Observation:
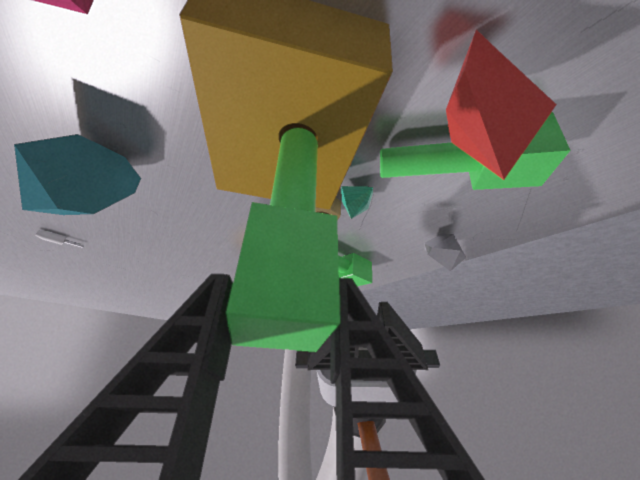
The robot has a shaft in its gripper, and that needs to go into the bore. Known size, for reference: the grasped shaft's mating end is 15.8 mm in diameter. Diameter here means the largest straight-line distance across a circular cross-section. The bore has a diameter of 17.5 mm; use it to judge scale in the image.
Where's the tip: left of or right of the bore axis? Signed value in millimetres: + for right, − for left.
+0.8
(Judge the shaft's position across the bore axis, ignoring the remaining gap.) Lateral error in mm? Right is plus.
0.8 mm
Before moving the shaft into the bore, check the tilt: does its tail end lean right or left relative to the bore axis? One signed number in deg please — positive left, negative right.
-1.5
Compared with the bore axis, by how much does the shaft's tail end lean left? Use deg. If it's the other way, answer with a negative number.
-1.5
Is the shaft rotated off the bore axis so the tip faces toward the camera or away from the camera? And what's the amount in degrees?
away, 9.6 degrees
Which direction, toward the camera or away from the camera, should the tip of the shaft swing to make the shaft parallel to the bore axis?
toward
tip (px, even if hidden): (299, 143)
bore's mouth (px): (298, 139)
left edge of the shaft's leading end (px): (283, 140)
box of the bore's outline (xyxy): [278, 123, 318, 154]
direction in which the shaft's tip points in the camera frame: [0.02, -0.81, 0.59]
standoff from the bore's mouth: 2.5 mm
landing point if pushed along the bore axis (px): (300, 139)
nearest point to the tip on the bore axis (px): (297, 143)
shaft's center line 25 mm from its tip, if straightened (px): (292, 190)
